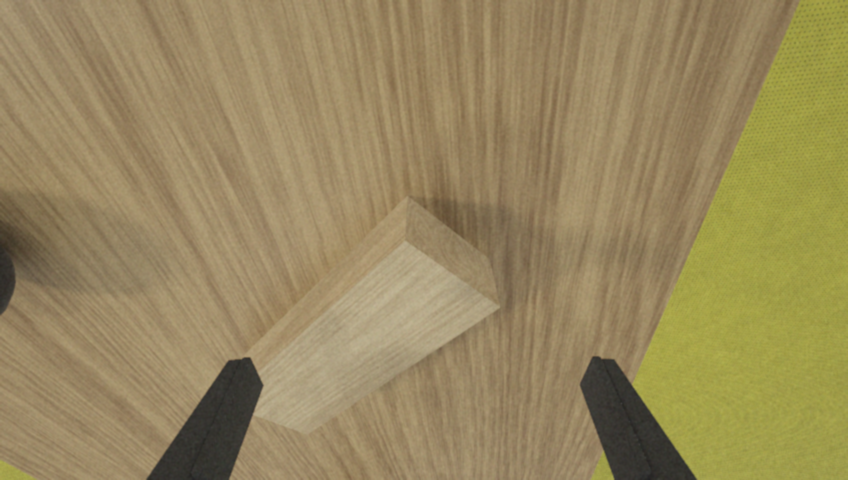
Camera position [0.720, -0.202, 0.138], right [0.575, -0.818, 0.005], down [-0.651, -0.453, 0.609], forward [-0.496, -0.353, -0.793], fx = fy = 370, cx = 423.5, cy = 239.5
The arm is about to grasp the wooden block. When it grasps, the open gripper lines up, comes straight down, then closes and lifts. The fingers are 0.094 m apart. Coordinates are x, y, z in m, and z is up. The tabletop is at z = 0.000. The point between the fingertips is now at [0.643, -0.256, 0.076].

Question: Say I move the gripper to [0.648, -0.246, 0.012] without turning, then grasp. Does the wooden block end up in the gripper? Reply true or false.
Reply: false

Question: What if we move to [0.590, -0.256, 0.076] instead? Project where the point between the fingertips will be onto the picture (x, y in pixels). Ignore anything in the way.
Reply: [337, 440]

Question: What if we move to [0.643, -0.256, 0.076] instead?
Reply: [421, 370]

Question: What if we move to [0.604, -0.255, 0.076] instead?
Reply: [352, 423]

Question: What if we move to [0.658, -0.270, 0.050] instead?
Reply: [480, 292]
